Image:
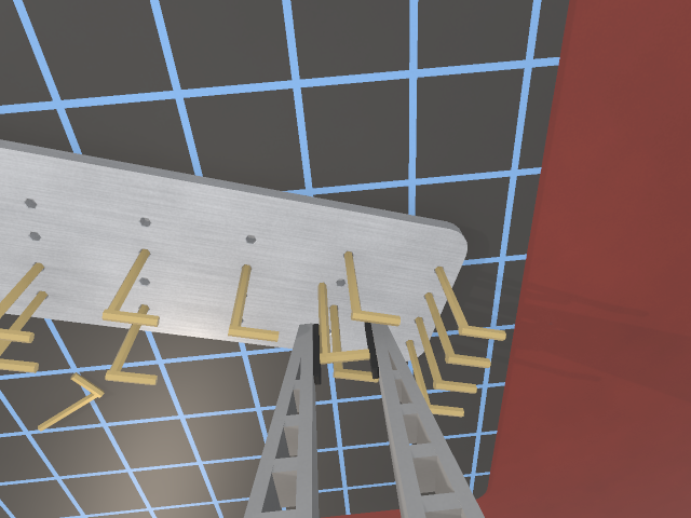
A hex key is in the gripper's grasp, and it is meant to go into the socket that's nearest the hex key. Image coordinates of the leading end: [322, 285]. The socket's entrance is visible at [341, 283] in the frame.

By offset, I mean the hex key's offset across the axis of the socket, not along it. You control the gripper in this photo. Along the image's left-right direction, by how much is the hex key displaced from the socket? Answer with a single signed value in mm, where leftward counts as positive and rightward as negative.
+7 mm
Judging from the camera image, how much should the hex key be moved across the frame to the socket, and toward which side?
7 mm toward the right
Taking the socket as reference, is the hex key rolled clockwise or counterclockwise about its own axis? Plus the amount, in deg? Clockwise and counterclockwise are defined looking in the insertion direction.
Unclear from this view: somewhere between 7 deg clockwise and 28 deg counterclockwise. A closer look or another angle would help.
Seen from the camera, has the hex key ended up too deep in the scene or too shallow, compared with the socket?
Too shallow
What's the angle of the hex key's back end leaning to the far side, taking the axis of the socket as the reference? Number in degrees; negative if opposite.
0
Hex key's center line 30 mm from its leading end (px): [324, 342]
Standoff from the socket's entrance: 3 mm
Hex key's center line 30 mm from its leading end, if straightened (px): [324, 342]
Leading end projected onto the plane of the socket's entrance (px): [322, 281]
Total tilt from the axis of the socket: 0 deg
